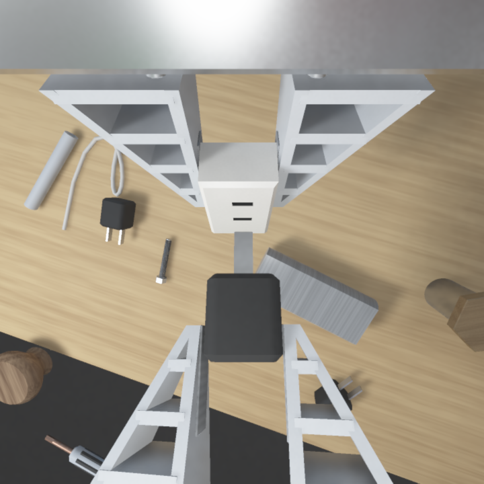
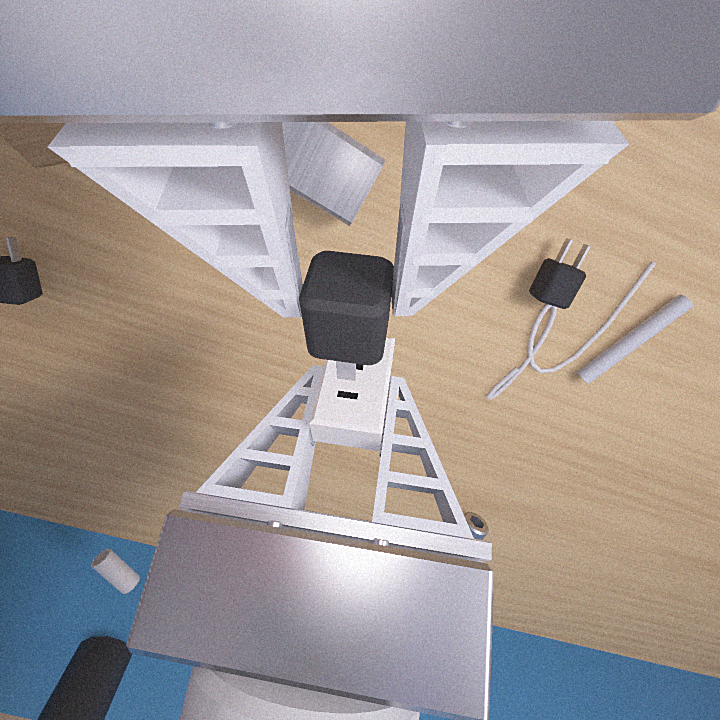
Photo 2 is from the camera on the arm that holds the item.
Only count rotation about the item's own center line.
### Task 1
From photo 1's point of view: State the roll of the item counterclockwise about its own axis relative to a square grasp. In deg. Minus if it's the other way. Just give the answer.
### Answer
-10
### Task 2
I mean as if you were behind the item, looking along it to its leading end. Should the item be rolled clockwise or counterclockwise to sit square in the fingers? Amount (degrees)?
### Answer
Counterclockwise, 10°
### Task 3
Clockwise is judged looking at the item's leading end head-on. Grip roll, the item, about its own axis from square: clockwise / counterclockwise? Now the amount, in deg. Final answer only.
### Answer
Counterclockwise, 10°
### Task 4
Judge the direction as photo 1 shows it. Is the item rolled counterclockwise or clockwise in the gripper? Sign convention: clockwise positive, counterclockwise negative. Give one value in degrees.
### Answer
10
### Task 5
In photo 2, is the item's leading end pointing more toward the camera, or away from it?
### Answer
Away
